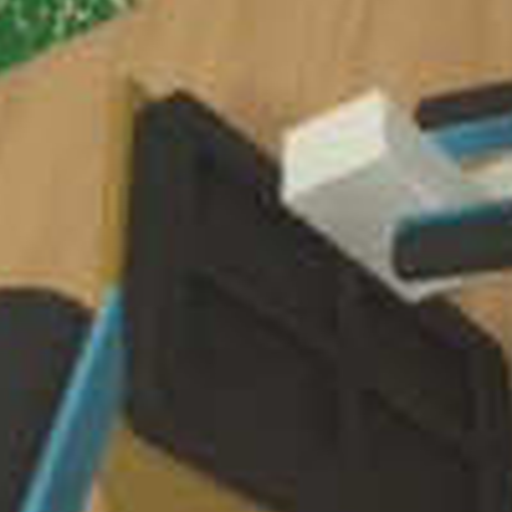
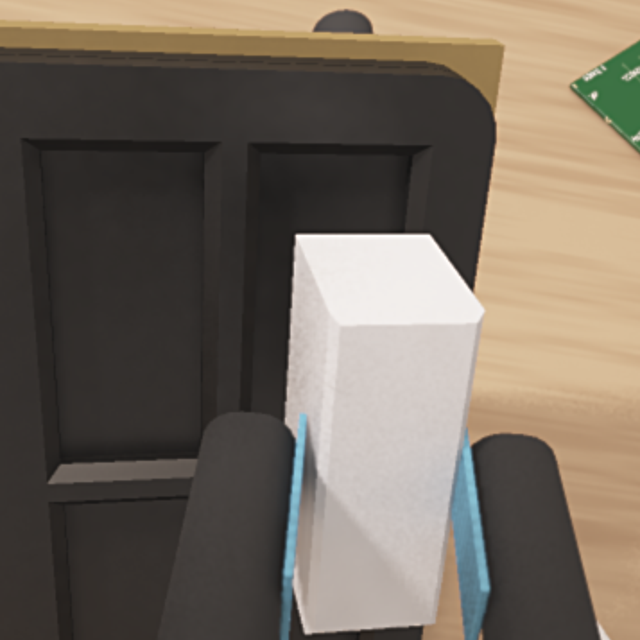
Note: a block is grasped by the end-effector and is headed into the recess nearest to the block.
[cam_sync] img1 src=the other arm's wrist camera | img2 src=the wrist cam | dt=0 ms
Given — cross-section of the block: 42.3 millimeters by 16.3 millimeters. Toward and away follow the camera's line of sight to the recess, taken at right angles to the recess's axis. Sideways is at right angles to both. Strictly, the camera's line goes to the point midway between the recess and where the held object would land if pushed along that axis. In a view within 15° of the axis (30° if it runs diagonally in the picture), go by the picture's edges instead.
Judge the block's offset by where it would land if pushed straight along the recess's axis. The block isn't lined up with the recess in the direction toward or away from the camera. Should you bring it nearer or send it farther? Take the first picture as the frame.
Nearer
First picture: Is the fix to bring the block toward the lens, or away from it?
Toward the lens, 1.3 mm.
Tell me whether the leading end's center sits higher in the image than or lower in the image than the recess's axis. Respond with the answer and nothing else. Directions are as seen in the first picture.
lower
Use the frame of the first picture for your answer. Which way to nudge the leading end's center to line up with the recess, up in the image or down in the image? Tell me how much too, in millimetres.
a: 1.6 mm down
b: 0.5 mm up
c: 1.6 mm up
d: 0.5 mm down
c
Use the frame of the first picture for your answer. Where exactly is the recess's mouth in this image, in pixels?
[277, 243]
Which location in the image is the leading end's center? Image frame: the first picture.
[345, 222]
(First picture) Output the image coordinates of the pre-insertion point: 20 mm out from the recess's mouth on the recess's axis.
[358, 207]
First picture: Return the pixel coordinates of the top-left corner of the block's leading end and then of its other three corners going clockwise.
[283, 141], [402, 240], [404, 297], [282, 201]
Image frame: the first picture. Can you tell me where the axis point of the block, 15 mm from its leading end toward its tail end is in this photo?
[408, 195]
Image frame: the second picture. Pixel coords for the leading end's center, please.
[347, 386]
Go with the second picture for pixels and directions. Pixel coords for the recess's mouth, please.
[328, 321]
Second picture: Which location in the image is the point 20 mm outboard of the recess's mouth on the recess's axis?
[358, 389]
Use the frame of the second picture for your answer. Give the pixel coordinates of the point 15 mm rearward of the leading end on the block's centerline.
[373, 448]
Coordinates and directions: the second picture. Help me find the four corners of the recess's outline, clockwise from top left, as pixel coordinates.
[262, 157], [416, 160], [383, 457], [251, 463]
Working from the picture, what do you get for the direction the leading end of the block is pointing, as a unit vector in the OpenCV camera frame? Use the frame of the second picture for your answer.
[-0.18, -0.50, 0.84]
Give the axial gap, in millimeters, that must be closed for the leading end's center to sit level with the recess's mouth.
15.5 mm
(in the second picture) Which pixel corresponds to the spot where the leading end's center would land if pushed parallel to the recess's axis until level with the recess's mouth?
[325, 334]
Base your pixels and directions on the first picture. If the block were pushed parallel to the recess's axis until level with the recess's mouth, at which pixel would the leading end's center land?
[283, 249]
